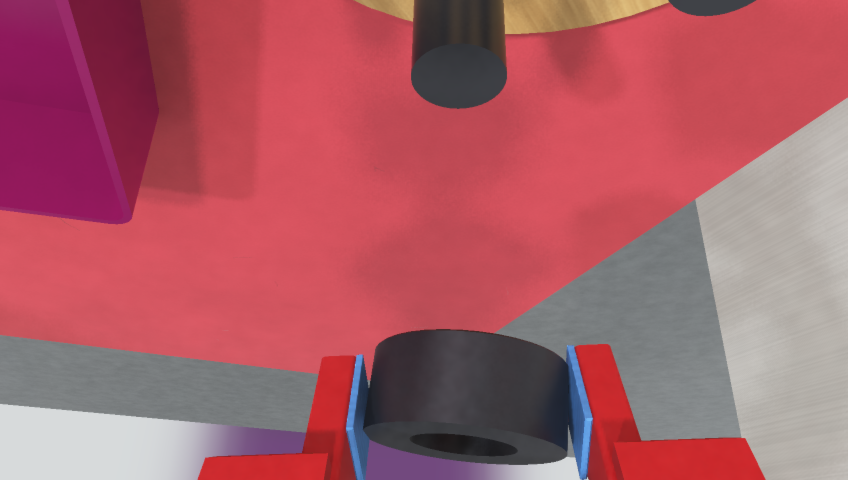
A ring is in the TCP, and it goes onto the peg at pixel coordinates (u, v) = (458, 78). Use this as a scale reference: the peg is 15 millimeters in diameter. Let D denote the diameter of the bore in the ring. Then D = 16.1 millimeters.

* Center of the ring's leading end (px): x=470, y=362
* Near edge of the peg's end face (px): x=458, y=43
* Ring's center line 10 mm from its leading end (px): x=464, y=426
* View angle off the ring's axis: 73°
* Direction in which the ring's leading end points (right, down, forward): [0.12, -0.89, 0.45]
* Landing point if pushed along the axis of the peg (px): x=468, y=154
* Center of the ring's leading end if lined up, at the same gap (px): x=459, y=314
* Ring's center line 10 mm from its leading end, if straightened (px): x=471, y=426

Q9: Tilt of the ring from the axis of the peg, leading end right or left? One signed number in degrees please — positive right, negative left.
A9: 5

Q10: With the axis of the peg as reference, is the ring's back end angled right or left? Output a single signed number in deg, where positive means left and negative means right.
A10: 5

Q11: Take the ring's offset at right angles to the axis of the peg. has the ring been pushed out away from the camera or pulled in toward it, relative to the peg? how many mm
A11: pushed out away from the camera, 20.7 mm

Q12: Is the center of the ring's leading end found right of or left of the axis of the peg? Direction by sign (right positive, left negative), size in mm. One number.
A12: 1.5

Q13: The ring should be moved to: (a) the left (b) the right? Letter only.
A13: a

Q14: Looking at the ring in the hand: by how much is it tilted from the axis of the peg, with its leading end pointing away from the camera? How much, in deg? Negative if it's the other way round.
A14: 0
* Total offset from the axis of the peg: 20.7 mm
